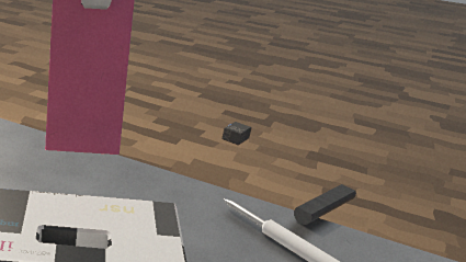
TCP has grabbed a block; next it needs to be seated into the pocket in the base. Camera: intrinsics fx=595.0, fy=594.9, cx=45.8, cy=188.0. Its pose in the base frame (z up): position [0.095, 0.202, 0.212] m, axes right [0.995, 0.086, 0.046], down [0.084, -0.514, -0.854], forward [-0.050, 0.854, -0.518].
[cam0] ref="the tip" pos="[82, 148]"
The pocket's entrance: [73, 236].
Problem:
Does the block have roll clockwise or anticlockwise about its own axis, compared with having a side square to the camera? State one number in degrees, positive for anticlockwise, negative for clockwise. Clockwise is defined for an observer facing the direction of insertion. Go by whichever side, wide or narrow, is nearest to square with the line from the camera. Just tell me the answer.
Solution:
1

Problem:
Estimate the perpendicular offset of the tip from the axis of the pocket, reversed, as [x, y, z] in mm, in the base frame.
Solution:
[-0.3, 0.0, 0.0]

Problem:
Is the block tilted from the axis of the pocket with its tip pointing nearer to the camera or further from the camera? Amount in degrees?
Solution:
Nearer, 10°

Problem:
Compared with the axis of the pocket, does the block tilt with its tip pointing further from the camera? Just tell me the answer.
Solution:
No

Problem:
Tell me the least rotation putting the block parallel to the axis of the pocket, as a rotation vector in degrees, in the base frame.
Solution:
[10, 1, 0]

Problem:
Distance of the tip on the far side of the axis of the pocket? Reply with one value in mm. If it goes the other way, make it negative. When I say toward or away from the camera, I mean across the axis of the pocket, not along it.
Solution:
0.0

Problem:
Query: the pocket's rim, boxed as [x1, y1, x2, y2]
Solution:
[38, 226, 108, 247]

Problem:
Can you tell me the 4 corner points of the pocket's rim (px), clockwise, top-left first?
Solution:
[40, 226], [108, 232], [108, 247], [38, 240]

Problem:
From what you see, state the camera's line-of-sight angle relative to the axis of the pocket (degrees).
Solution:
54°

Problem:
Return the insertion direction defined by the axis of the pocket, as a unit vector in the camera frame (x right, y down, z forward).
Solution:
[-0.05, 0.85, 0.52]

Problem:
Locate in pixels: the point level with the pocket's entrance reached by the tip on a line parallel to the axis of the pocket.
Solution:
[74, 236]

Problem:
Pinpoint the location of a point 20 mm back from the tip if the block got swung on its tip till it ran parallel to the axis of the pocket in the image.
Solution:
[86, 95]
